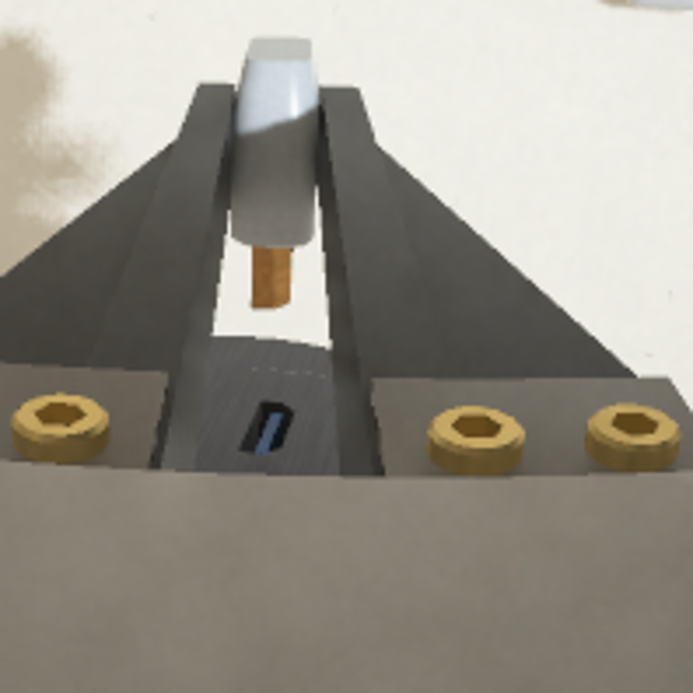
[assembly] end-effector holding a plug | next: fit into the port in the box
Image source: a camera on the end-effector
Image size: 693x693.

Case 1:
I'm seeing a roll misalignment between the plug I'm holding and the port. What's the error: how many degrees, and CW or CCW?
8° CCW
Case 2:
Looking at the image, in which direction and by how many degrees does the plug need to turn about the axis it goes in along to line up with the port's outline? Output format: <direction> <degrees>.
clockwise 8
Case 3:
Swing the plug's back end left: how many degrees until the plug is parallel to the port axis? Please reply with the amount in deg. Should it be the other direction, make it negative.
-1
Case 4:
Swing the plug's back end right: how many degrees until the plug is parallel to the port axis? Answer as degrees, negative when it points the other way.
1
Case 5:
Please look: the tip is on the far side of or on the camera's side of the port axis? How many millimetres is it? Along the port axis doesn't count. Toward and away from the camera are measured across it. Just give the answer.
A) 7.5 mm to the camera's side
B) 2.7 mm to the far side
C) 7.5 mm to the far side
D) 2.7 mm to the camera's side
C
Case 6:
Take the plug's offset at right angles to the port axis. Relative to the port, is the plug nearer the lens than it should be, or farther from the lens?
Farther
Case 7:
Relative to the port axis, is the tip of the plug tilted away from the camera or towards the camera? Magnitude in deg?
away, 2 deg
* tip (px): [272, 288]
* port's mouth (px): [269, 427]
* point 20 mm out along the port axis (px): [278, 275]
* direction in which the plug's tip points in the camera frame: [-0.02, 0.98, 0.21]
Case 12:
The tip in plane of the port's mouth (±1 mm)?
no
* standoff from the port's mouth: 15.5 mm
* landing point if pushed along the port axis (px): [266, 400]
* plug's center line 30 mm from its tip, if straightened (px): [285, 49]
